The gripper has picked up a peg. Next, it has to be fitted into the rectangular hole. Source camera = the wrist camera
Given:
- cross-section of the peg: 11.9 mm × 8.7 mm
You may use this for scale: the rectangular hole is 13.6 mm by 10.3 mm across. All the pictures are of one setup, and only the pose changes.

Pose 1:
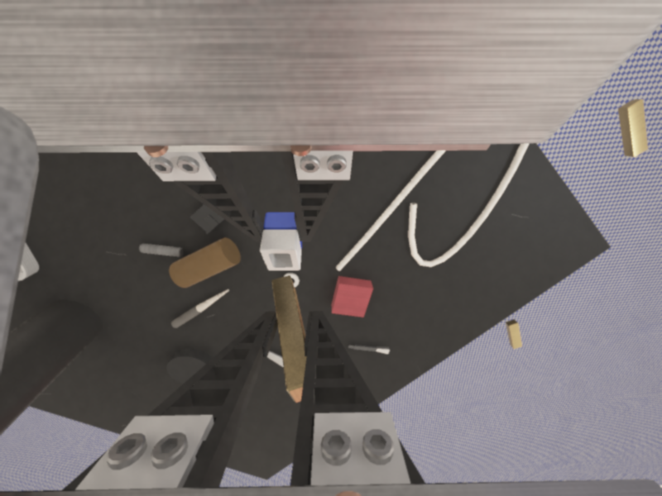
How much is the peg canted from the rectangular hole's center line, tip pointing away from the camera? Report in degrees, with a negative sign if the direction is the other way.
19

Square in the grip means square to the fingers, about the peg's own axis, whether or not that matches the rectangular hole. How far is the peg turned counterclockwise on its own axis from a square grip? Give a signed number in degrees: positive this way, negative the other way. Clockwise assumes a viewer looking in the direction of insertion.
7

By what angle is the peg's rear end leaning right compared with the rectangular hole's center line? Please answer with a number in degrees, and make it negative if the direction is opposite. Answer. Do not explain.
11

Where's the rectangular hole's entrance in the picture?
x=281, y=260

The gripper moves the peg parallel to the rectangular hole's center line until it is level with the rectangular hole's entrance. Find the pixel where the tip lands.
x=286, y=260

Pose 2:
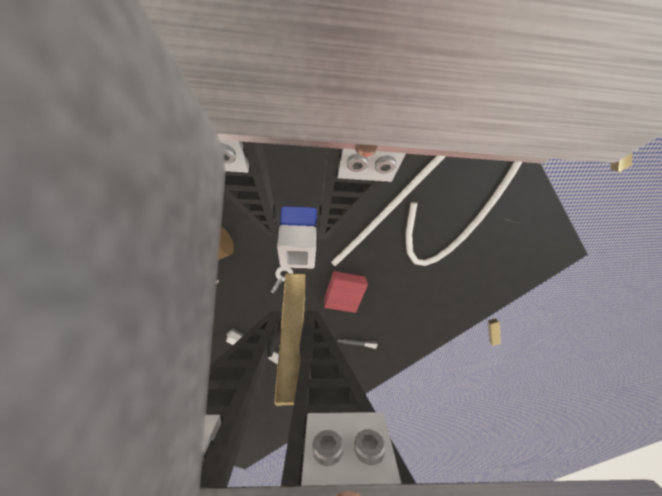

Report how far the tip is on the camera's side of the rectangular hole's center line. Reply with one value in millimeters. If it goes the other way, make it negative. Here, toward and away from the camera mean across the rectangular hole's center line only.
0.2

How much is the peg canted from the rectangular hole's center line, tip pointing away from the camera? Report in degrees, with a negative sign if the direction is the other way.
0

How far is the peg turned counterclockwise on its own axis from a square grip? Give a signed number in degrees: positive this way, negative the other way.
-5

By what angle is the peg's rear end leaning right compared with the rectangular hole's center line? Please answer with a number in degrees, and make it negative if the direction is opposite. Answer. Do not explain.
0

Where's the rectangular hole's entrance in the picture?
x=297, y=258

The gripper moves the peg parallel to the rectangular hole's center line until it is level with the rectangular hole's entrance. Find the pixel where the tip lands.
x=297, y=258

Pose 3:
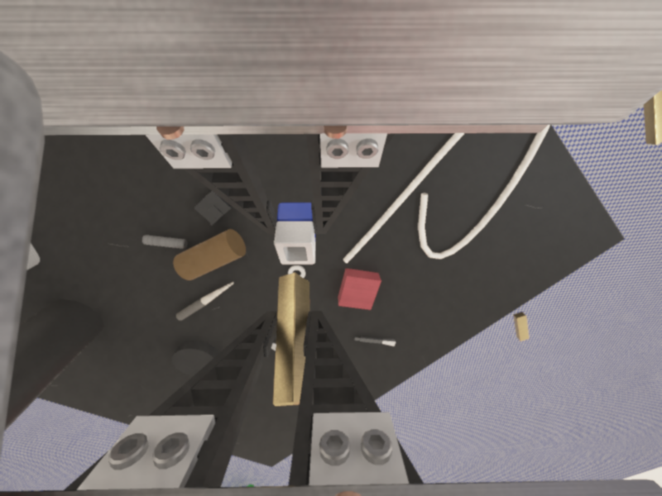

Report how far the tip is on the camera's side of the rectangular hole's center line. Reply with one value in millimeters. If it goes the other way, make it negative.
-1.6

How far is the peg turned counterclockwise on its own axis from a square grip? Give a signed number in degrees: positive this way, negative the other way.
28

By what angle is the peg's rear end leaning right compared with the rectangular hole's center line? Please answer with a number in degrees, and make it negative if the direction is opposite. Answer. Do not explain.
3

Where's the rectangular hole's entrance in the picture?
x=295, y=254

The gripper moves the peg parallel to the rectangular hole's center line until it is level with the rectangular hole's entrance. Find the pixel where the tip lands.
x=296, y=256

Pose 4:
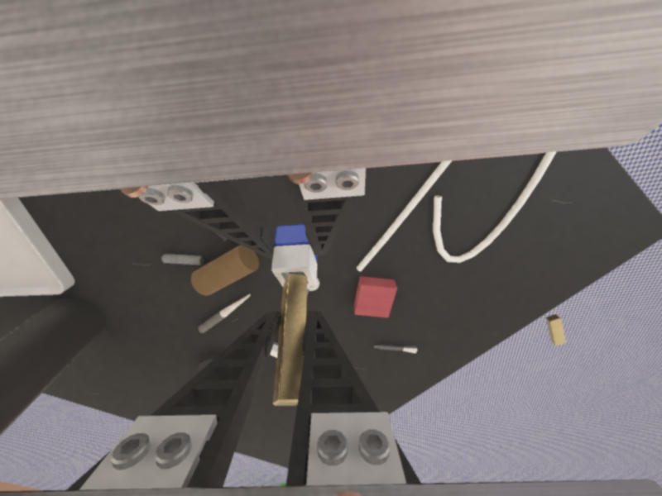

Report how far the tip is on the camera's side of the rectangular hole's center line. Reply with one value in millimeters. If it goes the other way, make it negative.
0.1

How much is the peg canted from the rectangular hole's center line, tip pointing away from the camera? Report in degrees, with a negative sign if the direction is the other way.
5

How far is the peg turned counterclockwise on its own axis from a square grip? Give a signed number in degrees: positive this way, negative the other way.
-19

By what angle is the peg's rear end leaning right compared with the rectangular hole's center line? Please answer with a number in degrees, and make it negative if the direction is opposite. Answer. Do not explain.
0

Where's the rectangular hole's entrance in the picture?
x=295, y=278

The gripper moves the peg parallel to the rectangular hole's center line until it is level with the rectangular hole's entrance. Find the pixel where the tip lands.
x=295, y=278

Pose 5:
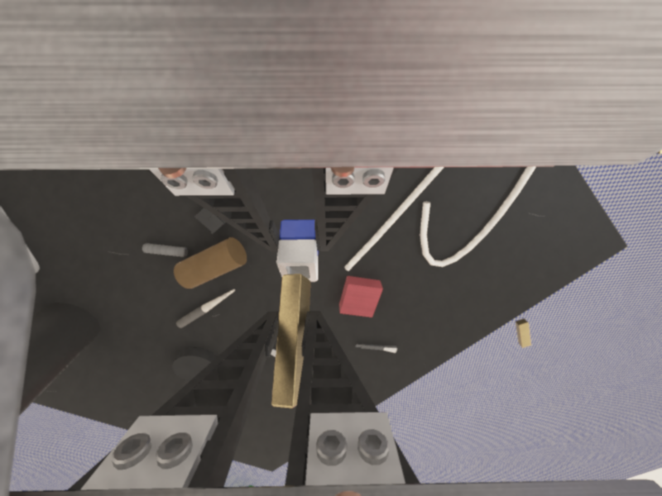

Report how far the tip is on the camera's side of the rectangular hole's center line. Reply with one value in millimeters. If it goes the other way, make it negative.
4.2

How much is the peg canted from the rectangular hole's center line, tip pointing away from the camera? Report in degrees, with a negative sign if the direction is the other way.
-11

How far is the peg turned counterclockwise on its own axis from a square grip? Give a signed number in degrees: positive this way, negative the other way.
16

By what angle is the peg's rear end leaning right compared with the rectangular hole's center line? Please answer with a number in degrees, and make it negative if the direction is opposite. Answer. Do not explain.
0

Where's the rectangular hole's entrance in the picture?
x=298, y=272

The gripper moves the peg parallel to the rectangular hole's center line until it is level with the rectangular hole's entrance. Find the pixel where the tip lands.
x=297, y=268

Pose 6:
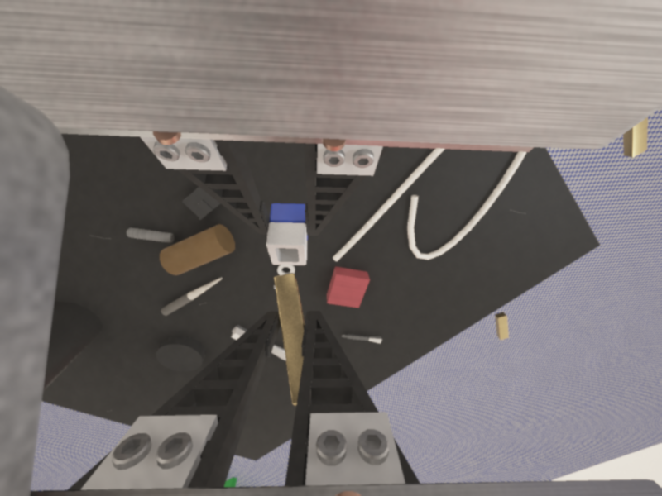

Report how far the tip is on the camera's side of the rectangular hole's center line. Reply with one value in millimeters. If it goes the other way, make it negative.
-0.3

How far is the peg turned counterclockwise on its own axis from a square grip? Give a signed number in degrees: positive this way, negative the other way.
0

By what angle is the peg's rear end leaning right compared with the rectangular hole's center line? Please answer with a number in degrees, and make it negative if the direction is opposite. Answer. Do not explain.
13

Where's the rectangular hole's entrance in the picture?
x=287, y=255

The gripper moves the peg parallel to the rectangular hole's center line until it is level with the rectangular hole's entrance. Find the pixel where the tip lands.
x=287, y=255

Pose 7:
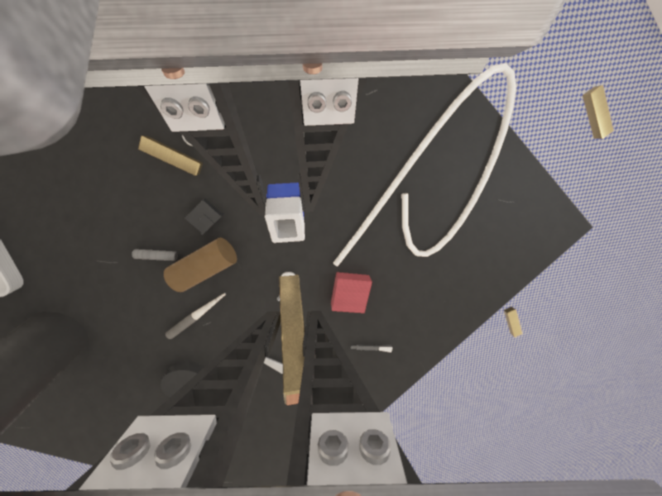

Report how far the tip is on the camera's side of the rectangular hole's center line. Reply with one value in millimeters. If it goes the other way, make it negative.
-8.7

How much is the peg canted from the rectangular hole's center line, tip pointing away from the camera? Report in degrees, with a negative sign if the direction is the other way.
8

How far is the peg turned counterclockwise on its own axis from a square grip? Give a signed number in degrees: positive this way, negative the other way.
-5

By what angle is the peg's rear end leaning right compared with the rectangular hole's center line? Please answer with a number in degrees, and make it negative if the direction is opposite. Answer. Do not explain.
4

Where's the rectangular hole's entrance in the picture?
x=285, y=229

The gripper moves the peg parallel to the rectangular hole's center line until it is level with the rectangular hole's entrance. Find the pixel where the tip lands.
x=289, y=240

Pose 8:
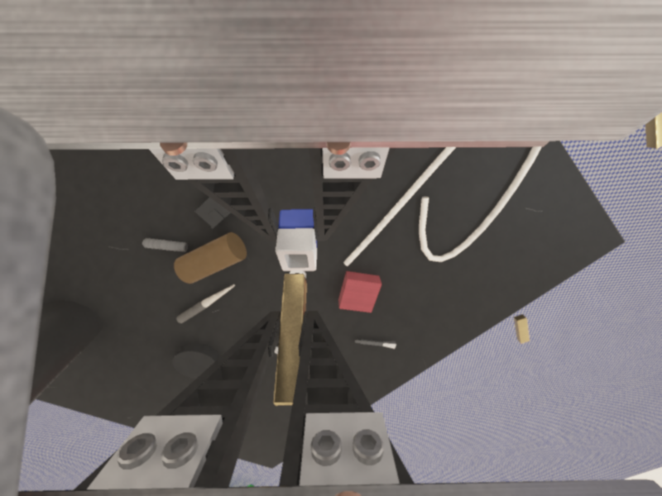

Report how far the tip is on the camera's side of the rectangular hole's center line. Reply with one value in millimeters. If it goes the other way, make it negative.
0.0

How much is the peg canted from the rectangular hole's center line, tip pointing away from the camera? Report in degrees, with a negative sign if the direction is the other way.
0

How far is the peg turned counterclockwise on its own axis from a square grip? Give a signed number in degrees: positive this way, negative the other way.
0

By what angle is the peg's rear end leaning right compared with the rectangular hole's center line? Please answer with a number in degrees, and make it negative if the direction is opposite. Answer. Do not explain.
0

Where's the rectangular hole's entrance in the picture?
x=297, y=261

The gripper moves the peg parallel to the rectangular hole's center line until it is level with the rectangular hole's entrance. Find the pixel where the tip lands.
x=297, y=261
